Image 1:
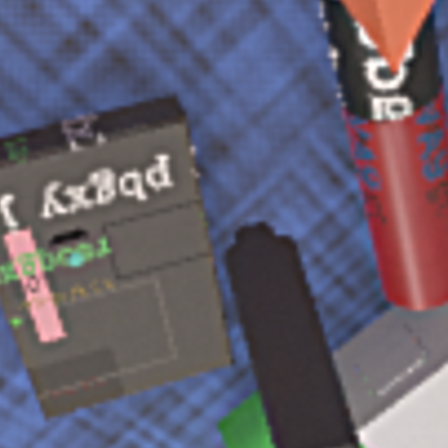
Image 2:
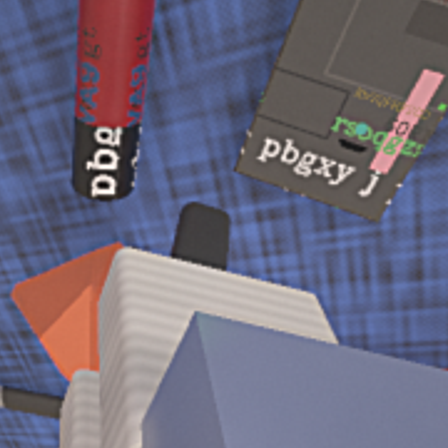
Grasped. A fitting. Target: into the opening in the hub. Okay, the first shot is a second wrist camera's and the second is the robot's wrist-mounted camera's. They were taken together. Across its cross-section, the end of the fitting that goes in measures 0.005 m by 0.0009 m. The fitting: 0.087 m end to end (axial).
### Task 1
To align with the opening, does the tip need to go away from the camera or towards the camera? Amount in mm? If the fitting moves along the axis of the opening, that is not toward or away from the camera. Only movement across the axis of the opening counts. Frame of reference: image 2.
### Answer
Towards, 7 mm
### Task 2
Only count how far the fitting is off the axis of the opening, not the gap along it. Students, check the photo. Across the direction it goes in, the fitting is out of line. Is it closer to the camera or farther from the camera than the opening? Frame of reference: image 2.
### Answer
Farther
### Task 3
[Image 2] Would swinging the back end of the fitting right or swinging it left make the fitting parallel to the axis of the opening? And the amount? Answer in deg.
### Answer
Left, 8.0°
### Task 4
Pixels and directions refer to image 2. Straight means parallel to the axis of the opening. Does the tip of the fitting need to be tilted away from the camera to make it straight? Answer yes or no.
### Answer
no
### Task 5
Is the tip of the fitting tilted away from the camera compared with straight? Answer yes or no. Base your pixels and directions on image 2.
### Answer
yes
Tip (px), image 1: [252, 226]
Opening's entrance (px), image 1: [68, 236]
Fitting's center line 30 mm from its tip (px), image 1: [306, 411]
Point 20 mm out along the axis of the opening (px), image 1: [101, 321]
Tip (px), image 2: [206, 207]
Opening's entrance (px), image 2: [352, 146]
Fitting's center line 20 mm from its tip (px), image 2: [199, 256]
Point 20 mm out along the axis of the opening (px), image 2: [342, 193]
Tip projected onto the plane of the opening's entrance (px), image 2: [232, 156]
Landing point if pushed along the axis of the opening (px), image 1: [200, 137]
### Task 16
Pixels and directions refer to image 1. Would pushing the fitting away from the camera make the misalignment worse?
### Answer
No
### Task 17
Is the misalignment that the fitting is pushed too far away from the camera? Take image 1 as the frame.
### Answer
No
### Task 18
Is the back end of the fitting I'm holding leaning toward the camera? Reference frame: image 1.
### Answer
No.
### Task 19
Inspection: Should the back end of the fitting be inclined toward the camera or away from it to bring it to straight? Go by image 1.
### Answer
The back end should be inclined 5.7° toward the camera.
